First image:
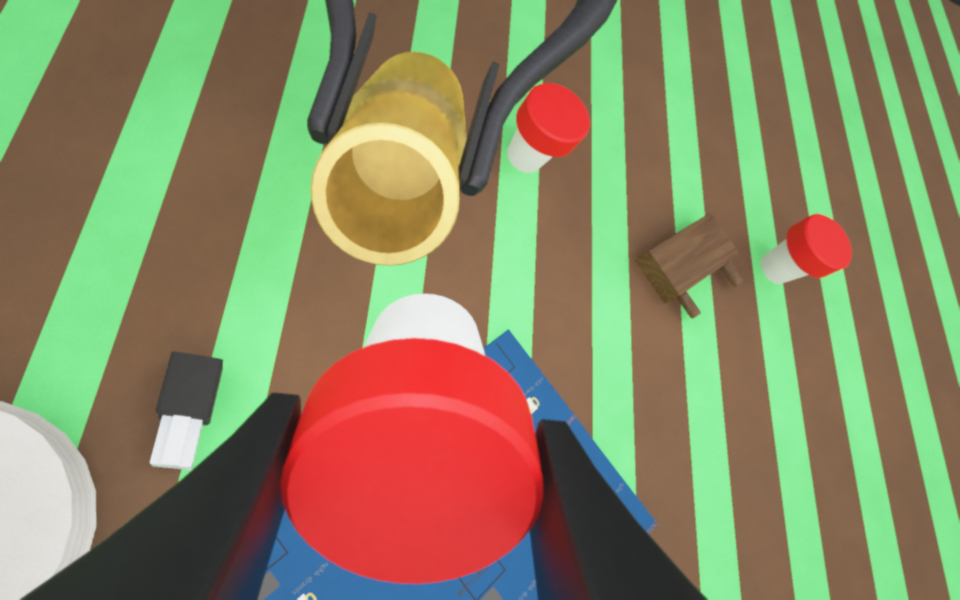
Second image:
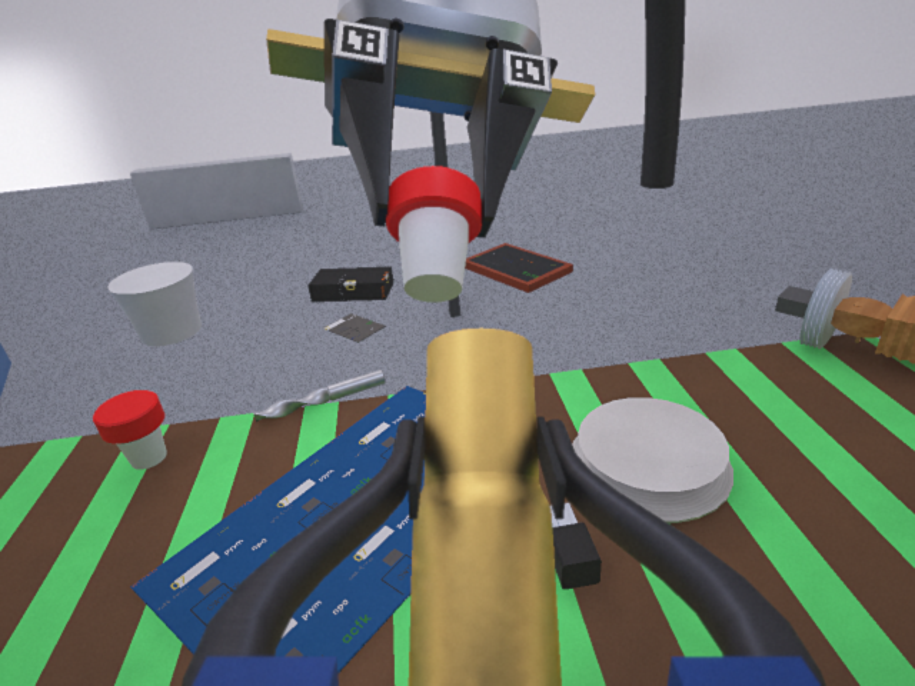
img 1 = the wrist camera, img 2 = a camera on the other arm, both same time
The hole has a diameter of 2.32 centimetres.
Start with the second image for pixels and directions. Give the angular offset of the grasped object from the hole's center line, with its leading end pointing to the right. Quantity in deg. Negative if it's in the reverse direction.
0
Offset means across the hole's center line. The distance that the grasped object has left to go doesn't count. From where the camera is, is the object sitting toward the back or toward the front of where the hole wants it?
back
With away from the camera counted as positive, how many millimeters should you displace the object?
-13.3 mm
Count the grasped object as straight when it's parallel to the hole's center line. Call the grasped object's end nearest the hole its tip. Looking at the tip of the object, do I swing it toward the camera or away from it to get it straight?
Away
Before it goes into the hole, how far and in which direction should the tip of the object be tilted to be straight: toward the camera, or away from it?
2° away from the camera
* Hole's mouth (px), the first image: [385, 199]
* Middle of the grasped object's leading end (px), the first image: [425, 340]
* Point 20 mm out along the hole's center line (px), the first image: [373, 236]
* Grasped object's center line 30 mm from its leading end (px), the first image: [416, 466]
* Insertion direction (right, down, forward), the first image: [-0.04, -0.46, 0.89]
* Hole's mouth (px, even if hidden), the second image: [479, 348]
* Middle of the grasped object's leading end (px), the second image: [433, 288]
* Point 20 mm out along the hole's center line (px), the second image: [478, 284]
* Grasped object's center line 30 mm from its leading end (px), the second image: [434, 210]
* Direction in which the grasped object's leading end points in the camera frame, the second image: [0.01, 0.92, -0.40]
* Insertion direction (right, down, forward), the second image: [0.00, 0.93, -0.38]
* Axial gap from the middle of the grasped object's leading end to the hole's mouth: 25.6 mm
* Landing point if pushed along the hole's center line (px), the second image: [431, 364]
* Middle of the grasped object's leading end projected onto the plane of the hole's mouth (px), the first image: [430, 277]
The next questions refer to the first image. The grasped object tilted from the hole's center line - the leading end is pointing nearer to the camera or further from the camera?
Nearer
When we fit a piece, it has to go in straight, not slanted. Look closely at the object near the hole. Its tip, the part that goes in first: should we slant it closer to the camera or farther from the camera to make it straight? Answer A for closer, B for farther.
B
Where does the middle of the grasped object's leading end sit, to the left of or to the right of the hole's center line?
Right
